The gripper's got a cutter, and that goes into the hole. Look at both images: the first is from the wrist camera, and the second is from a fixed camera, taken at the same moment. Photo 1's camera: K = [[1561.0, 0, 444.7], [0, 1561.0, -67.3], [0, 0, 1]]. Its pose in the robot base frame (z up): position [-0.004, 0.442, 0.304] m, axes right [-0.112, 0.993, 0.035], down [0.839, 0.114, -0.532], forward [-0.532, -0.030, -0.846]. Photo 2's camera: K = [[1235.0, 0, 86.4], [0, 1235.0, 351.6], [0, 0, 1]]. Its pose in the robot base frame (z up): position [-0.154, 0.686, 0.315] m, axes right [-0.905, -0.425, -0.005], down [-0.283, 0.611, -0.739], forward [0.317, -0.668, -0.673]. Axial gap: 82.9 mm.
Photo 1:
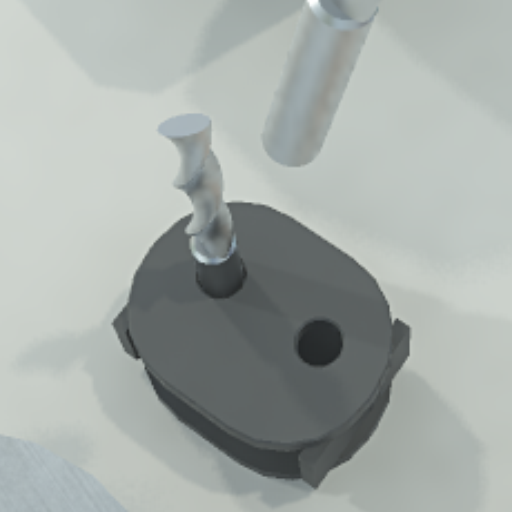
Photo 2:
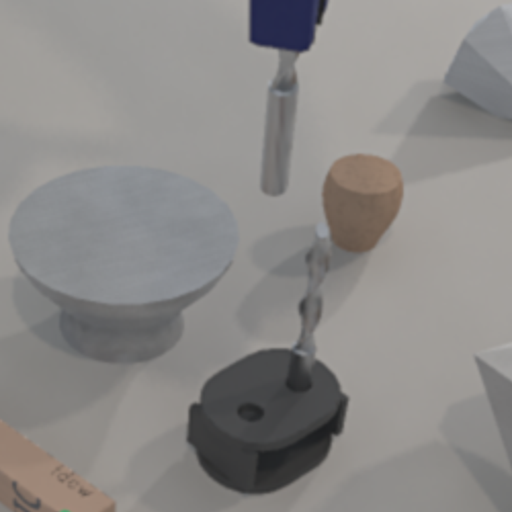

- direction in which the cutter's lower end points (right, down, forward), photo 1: [-0.24, 0.53, 0.81]
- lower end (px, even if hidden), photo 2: (273, 187)
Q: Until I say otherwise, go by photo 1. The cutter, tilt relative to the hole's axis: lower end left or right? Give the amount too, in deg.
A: 11.7° left
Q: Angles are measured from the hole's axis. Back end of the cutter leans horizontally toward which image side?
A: Right
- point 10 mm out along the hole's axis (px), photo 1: (317, 323)
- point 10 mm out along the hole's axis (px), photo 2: (253, 388)
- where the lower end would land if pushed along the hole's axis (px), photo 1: (315, 348)
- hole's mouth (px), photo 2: (250, 411)
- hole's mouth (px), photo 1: (319, 342)
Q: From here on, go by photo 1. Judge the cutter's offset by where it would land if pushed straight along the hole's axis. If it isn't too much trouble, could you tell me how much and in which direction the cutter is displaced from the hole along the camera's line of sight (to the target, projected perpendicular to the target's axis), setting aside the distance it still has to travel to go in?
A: 0.9 mm toward the camera
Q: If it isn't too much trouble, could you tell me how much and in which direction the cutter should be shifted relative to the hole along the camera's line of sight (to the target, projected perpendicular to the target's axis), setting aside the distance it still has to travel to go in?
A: 0.9 mm away from the camera
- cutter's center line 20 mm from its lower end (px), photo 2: (279, 132)
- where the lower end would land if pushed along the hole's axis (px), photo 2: (247, 409)
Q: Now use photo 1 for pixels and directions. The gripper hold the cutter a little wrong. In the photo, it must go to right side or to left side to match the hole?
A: Right side
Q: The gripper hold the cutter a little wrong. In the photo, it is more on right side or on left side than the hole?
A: Left side
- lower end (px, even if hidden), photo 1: (291, 141)
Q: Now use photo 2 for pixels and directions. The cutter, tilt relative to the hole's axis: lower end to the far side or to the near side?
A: far side
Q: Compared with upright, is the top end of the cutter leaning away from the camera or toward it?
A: toward
